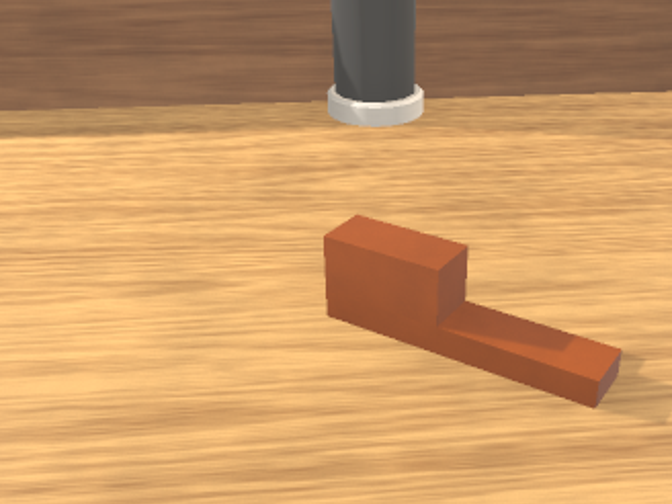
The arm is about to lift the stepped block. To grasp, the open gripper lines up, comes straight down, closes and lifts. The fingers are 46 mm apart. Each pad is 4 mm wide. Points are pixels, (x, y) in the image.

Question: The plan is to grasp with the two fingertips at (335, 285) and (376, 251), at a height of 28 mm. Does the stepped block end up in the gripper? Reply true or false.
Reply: true
